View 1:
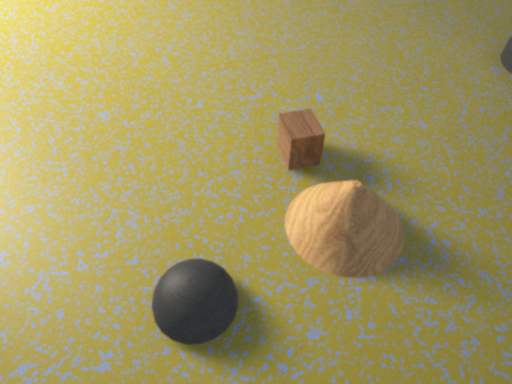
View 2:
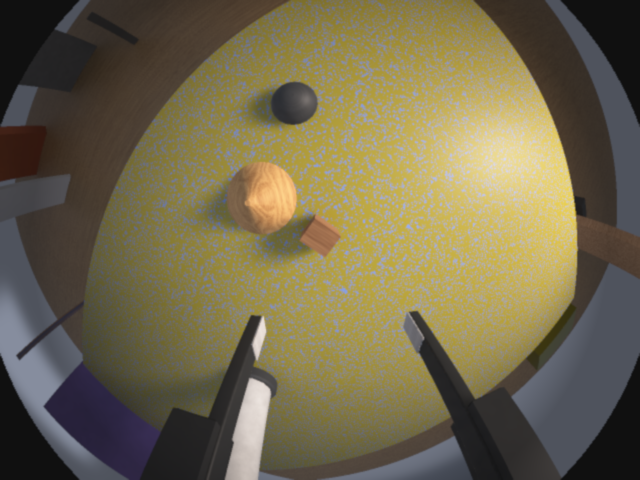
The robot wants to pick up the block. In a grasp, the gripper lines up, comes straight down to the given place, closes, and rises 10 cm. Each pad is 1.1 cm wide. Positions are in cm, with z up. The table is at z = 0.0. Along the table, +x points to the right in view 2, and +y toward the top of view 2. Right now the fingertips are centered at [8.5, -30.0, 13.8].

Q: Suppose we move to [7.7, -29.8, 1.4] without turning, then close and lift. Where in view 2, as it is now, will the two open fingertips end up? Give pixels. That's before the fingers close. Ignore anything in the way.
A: [283, 249] and [356, 248]

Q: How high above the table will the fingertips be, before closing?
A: 1.4 cm

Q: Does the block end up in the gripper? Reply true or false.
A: false

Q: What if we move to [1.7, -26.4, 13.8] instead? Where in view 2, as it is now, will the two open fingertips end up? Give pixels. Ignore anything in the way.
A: [153, 260] and [279, 264]

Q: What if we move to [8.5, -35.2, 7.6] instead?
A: [286, 326] and [371, 324]
